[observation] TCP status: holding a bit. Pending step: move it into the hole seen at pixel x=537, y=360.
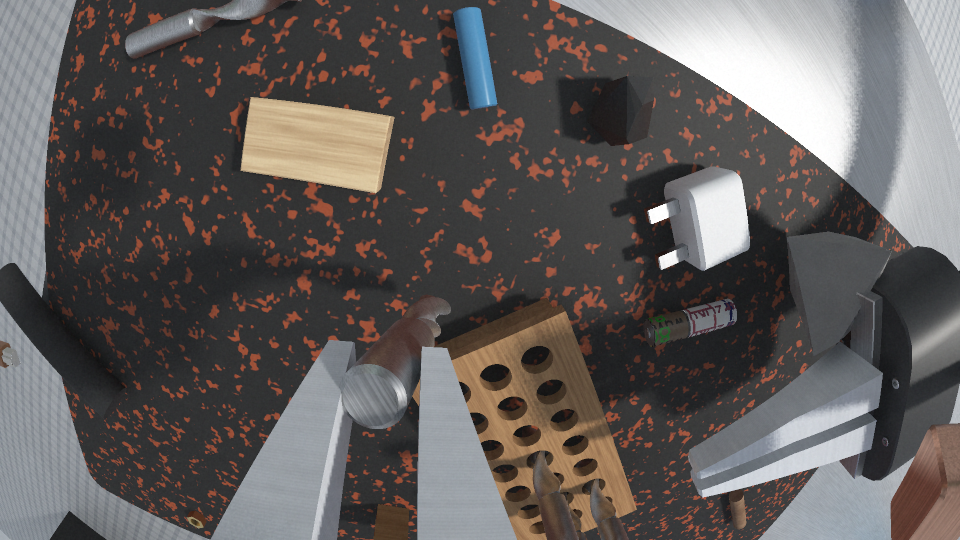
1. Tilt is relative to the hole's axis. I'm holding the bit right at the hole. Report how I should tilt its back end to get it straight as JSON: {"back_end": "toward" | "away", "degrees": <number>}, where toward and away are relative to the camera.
{"back_end": "away", "degrees": 14}
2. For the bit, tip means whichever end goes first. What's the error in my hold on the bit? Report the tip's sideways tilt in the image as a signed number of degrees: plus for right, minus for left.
3°
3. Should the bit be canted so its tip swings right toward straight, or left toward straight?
Left
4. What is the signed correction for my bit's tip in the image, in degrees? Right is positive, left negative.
-3°
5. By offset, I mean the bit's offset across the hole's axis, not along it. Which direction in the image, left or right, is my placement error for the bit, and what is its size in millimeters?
Left, 34.9 mm
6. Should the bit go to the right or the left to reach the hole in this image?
The right
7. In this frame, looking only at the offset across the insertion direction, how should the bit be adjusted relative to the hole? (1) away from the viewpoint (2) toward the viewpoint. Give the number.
1
